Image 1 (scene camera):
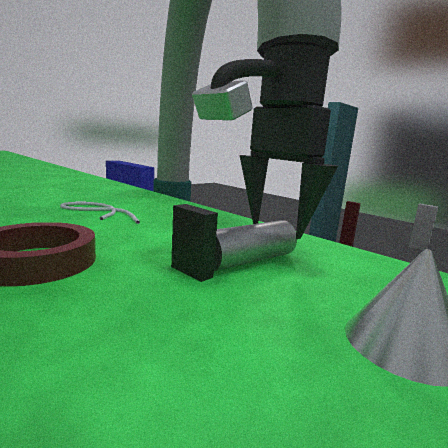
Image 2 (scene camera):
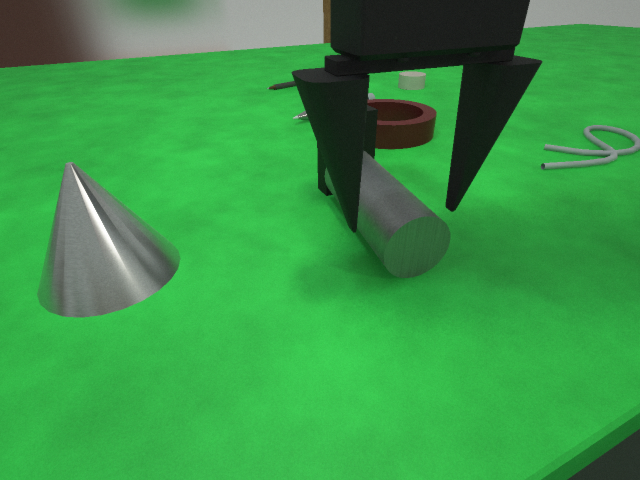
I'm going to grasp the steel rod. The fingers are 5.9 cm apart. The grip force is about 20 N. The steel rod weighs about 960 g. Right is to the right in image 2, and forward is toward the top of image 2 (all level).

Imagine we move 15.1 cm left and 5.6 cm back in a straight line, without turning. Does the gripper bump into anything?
Yes
